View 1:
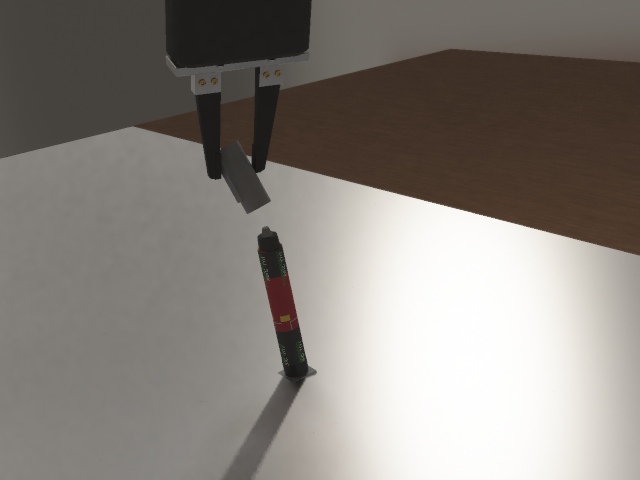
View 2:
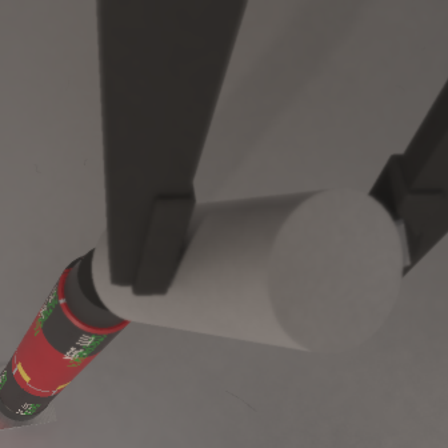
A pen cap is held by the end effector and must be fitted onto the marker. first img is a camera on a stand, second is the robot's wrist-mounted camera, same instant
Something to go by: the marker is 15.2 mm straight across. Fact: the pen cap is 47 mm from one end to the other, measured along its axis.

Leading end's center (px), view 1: (259, 207)
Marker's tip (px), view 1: (265, 227)
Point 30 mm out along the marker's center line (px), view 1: (256, 186)
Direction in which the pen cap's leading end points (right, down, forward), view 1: [0.48, 0.87, 0.09]
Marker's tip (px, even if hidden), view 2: (120, 266)
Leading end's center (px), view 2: (142, 266)
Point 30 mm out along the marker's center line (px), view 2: (177, 194)
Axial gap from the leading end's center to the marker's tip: 13.2 mm
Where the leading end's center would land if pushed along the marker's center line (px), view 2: (119, 292)
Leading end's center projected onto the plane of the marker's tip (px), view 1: (263, 225)
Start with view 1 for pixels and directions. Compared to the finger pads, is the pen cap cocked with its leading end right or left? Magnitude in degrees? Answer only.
Right, 18°
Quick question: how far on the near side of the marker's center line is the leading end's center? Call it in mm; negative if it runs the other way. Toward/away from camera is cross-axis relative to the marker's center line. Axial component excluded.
-4.9
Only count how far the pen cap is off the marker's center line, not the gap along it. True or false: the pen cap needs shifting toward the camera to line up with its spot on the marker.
True
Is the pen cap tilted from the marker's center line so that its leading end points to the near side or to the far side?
Near side
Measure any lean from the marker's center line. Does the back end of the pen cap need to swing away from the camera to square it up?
No
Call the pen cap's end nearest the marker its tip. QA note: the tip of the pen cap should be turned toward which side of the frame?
Left
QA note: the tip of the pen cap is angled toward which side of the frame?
Right
